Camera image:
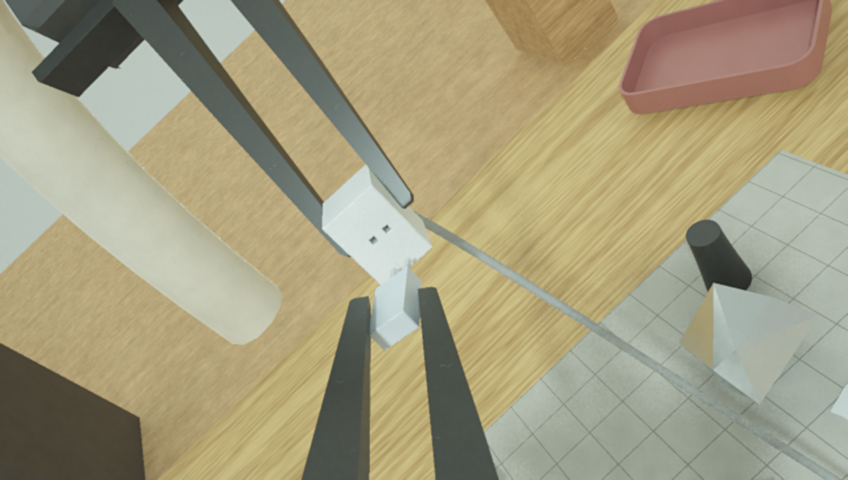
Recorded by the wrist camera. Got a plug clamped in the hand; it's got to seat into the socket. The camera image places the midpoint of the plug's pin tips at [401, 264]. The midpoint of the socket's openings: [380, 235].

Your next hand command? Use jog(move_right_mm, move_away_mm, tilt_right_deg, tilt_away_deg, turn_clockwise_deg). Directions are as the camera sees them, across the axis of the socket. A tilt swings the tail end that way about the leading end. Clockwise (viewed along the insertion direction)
jog(-4.0, -8.4, 10, -4, -2)

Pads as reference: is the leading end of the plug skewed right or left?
Right

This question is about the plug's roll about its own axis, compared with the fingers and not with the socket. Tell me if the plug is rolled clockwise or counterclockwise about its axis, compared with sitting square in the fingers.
Counterclockwise
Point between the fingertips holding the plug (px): [394, 297]
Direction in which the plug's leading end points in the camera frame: [0.03, -0.45, 0.89]
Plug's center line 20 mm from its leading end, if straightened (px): [408, 295]
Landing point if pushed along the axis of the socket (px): [399, 258]
